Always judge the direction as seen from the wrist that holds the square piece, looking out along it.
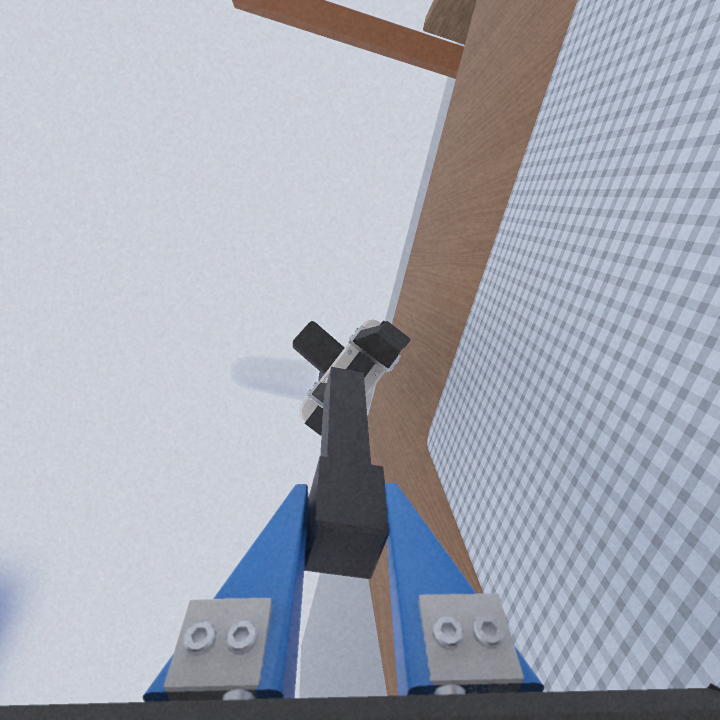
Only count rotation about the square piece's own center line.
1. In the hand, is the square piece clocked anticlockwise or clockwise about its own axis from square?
clockwise
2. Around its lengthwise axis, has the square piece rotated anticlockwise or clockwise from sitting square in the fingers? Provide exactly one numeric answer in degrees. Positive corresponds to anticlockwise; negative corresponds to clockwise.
-13.8
